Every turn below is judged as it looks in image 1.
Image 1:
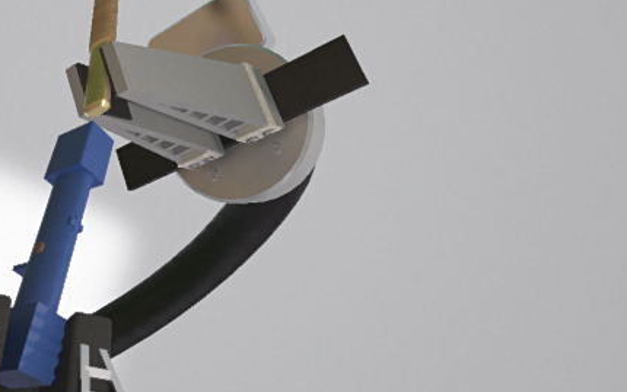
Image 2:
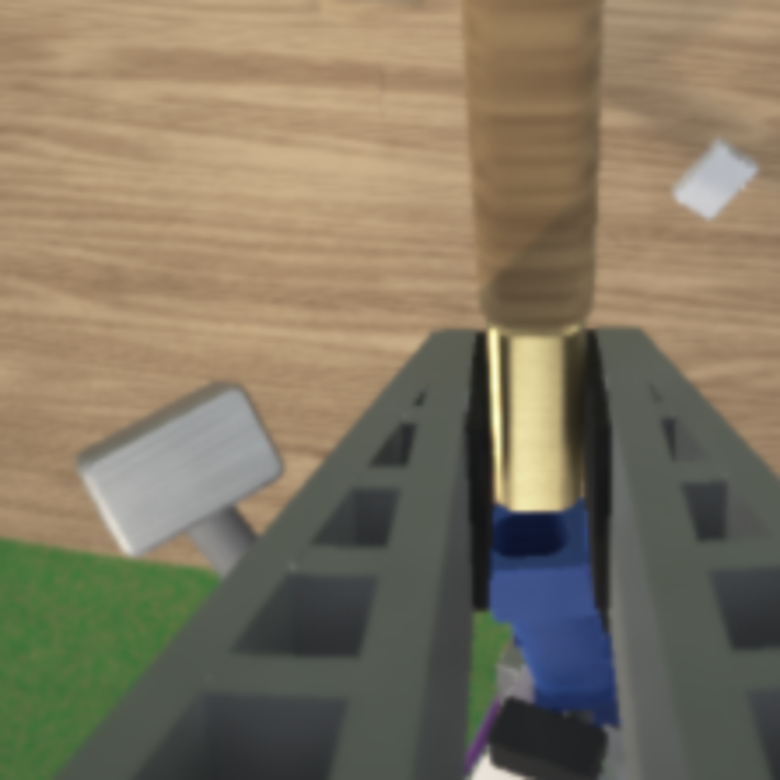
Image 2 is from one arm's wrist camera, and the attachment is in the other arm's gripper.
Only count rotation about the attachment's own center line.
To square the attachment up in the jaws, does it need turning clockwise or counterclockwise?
Counterclockwise
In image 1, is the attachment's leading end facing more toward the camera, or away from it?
Away
